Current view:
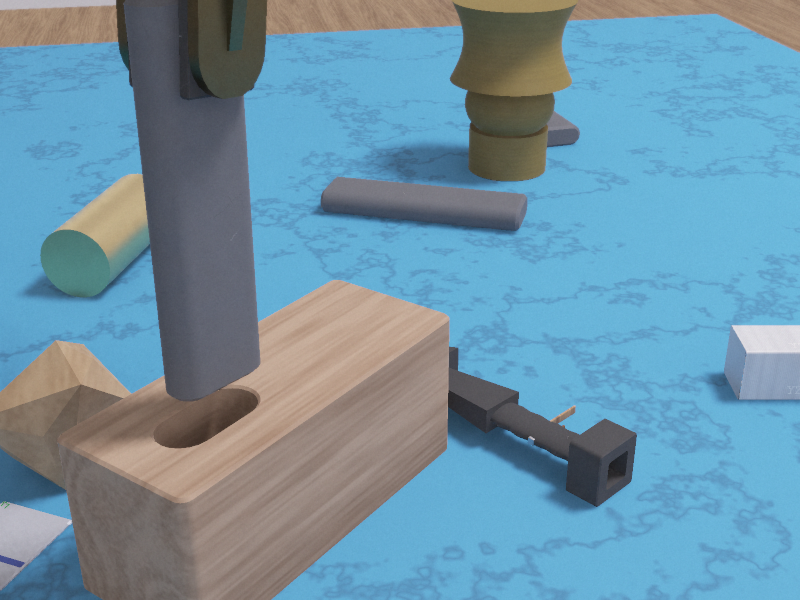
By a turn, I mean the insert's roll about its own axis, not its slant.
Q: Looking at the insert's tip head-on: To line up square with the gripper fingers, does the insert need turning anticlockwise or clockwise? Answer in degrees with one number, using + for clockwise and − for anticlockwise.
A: 4
